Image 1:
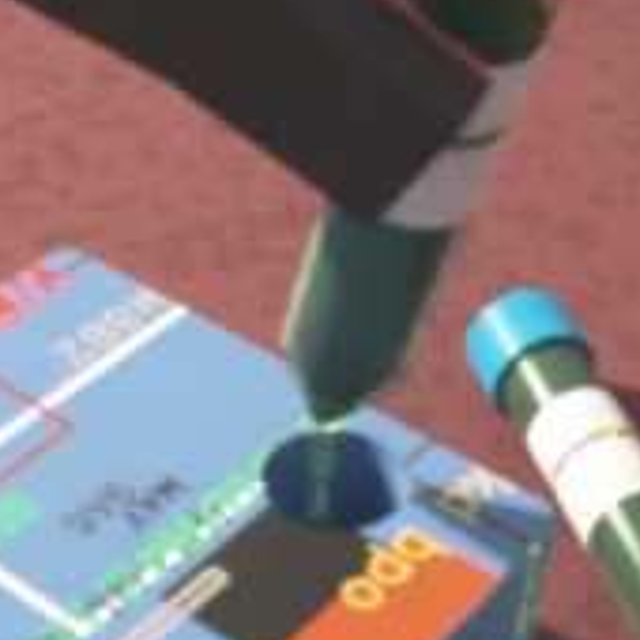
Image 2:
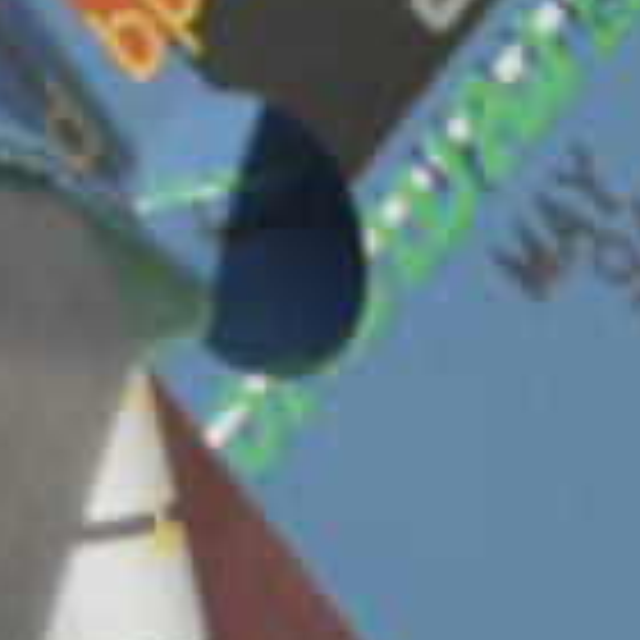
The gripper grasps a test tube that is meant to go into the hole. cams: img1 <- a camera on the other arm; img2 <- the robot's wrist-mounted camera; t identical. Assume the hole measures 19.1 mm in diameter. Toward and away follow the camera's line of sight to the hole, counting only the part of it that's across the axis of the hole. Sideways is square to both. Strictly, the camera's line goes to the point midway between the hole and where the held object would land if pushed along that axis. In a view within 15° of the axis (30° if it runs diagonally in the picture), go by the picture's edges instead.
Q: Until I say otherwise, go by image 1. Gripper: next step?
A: Swing the test tube's back end 9 degrees left and 15 degrees to the far side, pivoting on its tip. Shift the test tube 2 mm right and 3 mm to the near side. Then guide it straight in.
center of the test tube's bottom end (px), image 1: (323, 413)
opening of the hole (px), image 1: (334, 478)
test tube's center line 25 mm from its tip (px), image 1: (366, 296)
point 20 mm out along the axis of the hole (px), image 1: (345, 358)
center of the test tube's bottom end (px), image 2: (191, 308)
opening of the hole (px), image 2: (248, 234)
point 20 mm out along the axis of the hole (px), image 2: (45, 280)
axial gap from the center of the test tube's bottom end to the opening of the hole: 8 mm
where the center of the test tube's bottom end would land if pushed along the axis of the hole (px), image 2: (272, 288)
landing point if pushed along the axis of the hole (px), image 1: (319, 461)
